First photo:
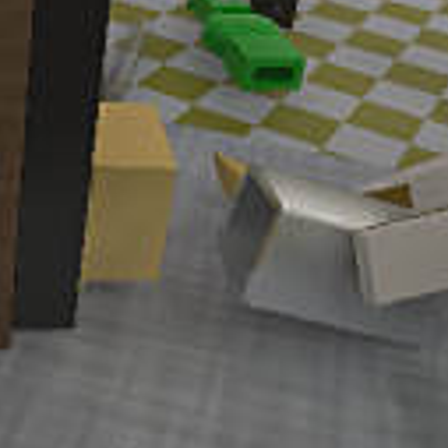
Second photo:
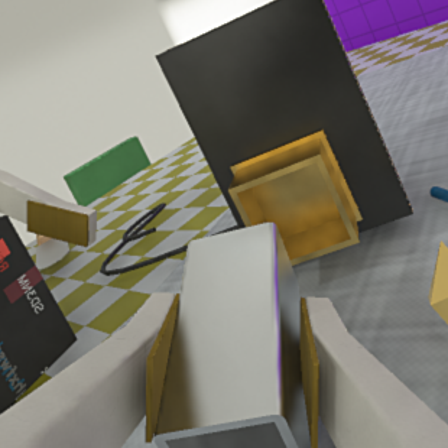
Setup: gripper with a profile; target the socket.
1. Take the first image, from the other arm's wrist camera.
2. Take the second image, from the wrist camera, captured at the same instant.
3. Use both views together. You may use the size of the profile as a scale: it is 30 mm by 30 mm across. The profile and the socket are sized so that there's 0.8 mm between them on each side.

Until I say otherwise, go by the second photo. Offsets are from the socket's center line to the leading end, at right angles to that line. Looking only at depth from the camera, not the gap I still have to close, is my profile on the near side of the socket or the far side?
It's on the far side.
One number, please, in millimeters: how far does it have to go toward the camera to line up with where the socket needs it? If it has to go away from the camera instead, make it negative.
+10.7 mm
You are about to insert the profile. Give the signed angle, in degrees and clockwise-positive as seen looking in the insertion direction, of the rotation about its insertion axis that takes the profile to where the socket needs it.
-8°
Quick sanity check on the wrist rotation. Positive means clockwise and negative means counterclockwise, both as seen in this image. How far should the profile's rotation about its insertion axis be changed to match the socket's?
-8°
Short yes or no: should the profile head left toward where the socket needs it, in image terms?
No
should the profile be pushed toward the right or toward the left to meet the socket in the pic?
toward the right
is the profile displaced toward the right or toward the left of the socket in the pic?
toward the left
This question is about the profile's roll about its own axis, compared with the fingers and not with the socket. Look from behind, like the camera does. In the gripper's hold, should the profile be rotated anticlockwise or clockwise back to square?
It should be rotated clockwise by 18 degrees.
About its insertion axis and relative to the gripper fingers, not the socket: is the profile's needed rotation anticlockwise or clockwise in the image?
clockwise
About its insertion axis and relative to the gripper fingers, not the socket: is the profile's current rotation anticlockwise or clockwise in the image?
anticlockwise
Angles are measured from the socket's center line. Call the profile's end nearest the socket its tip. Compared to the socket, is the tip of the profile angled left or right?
Left.
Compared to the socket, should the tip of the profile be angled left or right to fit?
Right.
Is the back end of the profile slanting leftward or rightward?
It slants rightward.
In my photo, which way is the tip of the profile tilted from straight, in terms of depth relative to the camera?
Toward the camera
